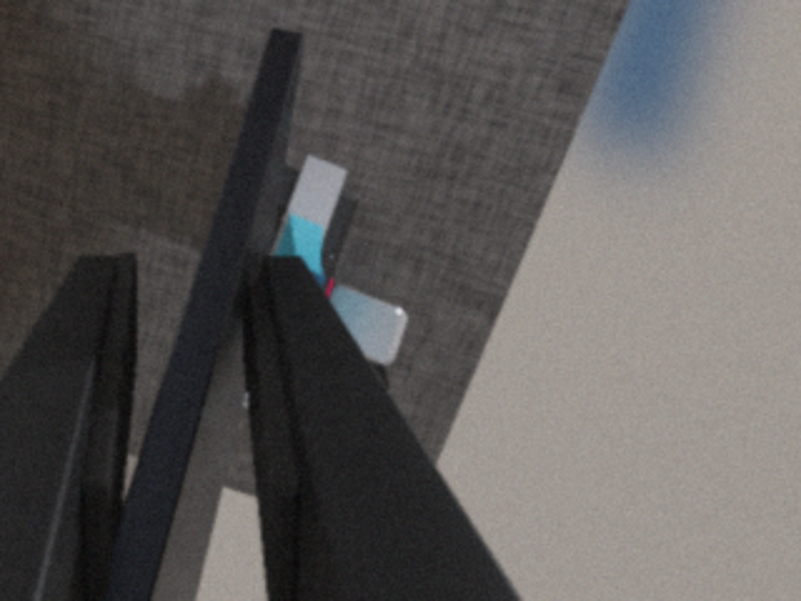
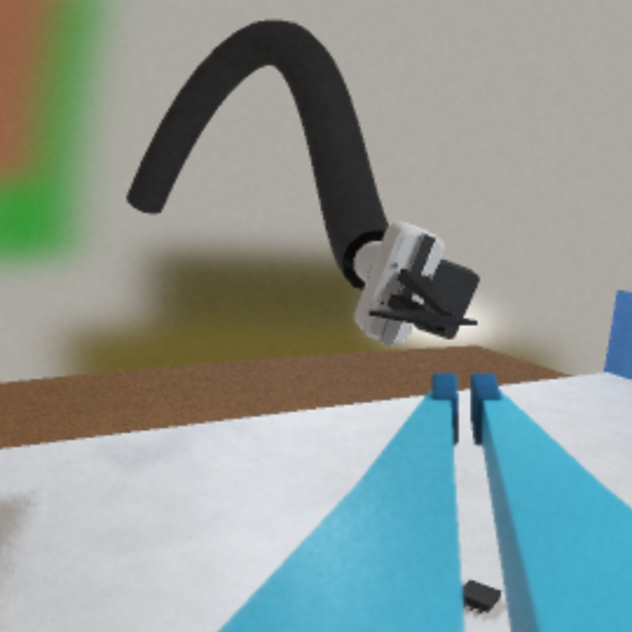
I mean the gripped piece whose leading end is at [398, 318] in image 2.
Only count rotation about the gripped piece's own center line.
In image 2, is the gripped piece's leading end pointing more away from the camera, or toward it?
toward

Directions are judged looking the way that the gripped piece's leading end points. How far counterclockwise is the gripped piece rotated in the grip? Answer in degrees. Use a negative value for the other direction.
-16
